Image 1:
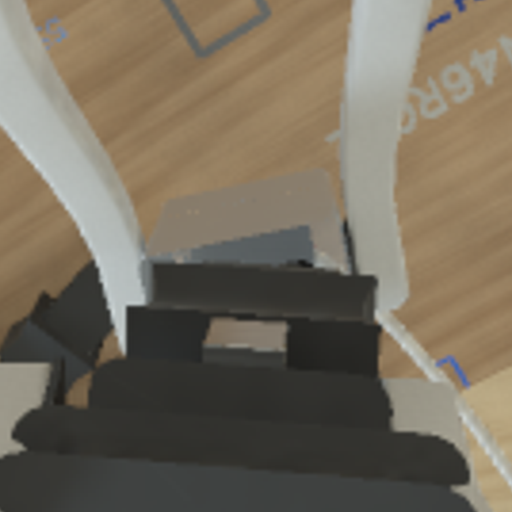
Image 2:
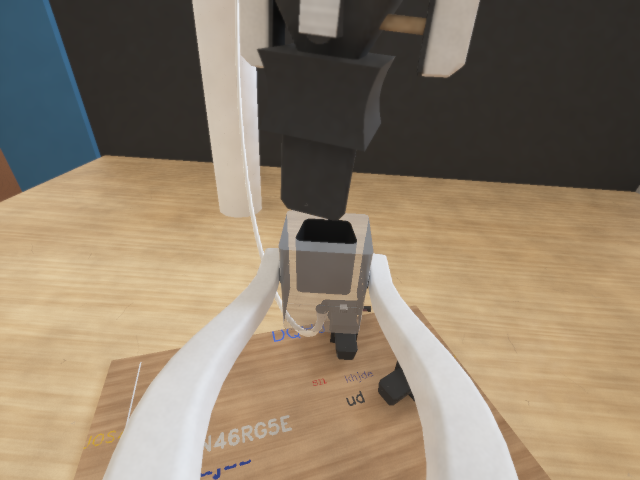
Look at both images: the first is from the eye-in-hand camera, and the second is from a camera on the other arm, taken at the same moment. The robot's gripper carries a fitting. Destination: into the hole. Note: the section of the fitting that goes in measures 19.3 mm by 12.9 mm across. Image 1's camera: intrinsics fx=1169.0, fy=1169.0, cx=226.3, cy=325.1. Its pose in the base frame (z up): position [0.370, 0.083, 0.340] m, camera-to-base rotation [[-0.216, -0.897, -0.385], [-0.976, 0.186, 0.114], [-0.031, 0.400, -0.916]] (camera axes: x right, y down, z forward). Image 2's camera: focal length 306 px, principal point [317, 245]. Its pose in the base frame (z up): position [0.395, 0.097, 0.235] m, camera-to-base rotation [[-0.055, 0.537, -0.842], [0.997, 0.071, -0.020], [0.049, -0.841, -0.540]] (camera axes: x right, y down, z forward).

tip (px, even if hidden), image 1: [271, 305]
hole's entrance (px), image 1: [254, 315]
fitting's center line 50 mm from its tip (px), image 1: [237, 471]
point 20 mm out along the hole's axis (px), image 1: [252, 363]
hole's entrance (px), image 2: [326, 230]
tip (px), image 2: [316, 206]
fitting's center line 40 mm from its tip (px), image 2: [333, 50]
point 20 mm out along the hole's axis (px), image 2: [330, 175]
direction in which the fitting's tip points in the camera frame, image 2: [-0.09, 0.78, 0.61]
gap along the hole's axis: 12 mm
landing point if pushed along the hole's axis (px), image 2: [315, 238]
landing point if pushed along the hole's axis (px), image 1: [271, 280]
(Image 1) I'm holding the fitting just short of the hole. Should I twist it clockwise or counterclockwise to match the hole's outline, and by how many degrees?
Counterclockwise, 15 degrees.
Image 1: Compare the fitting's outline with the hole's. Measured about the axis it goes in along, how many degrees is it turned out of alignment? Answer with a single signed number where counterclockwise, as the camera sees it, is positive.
-15 degrees
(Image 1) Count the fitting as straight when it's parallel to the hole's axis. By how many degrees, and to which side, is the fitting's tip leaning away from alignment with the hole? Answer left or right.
4 degrees, right
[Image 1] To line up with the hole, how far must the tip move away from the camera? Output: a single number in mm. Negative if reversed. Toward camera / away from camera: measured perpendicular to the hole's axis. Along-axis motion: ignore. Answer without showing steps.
5
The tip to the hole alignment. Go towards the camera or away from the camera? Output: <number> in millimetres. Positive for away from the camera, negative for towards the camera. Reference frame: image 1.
5
